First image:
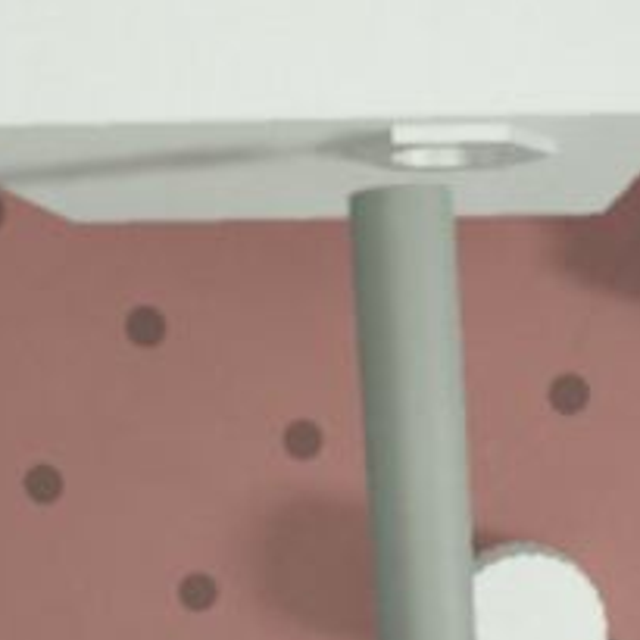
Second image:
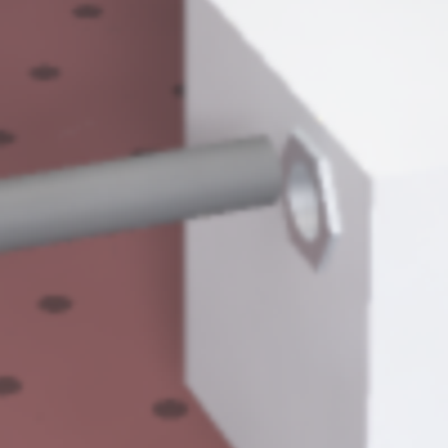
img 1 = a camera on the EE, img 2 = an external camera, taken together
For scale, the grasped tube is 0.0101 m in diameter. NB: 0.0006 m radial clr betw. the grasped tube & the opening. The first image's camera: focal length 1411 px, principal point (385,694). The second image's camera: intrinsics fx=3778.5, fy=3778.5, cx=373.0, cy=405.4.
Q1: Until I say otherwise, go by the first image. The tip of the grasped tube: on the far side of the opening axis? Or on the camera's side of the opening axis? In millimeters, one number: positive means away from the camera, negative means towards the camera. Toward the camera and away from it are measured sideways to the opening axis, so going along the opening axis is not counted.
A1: -3
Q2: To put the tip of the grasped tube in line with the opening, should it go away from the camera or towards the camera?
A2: Away
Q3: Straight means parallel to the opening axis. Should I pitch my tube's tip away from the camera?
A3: No.
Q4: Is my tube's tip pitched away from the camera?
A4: Yes.
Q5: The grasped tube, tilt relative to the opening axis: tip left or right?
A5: Left
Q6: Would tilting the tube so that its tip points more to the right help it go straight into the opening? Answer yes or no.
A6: yes
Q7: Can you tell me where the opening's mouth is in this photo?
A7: (449,157)
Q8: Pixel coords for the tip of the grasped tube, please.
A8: (399,193)
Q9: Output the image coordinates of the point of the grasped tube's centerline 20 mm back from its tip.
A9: (412,404)
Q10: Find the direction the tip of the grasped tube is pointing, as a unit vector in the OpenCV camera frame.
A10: [-0.07, -0.98, -0.18]
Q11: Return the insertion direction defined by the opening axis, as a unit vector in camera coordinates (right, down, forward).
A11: [-0.01, -0.98, -0.21]
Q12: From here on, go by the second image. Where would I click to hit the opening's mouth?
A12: (303,201)
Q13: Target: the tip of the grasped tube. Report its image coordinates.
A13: (267,170)
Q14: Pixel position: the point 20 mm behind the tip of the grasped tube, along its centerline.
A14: (139,192)
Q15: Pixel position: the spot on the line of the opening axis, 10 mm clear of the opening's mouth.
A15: (238,213)
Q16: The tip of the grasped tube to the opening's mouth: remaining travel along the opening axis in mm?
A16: 4 mm
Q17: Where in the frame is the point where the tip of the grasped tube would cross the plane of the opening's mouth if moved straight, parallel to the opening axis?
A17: (291,166)
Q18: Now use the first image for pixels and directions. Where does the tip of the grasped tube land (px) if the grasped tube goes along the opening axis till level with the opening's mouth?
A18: (399,152)
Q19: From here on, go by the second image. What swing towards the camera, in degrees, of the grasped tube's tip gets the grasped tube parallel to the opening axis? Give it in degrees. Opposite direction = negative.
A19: 4
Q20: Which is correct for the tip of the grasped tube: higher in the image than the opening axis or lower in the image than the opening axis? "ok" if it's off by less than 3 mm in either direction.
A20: Higher
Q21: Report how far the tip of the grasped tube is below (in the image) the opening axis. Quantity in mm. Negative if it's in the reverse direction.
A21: -5
